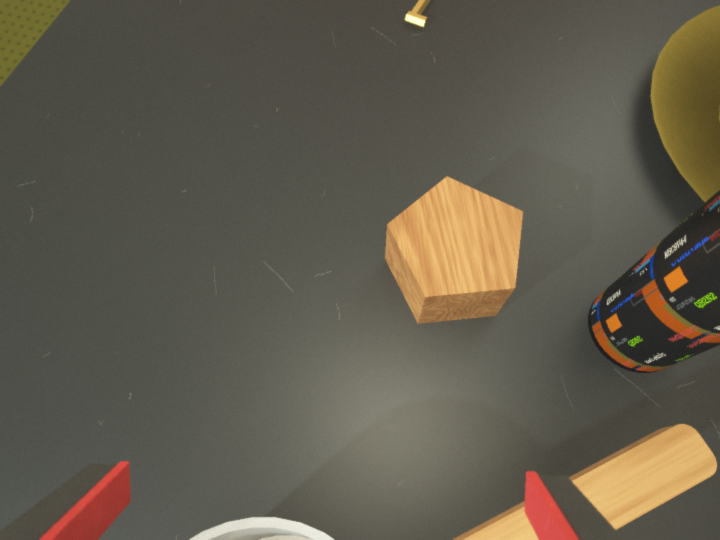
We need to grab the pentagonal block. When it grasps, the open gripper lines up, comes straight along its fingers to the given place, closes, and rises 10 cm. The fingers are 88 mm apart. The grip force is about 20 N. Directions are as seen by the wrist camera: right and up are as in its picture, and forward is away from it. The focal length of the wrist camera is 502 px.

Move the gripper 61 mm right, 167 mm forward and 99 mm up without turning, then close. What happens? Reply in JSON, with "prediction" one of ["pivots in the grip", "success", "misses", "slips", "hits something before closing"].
{"prediction": "misses"}

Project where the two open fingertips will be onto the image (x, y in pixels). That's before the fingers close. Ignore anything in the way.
(376, 178) and (536, 179)

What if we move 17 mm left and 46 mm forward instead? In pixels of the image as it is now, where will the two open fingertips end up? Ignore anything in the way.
(141, 420) and (420, 426)

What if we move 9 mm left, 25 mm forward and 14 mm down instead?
(139, 494) and (461, 502)

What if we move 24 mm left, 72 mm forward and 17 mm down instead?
(156, 445) and (395, 451)

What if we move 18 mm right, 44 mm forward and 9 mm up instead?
(252, 391) and (535, 397)
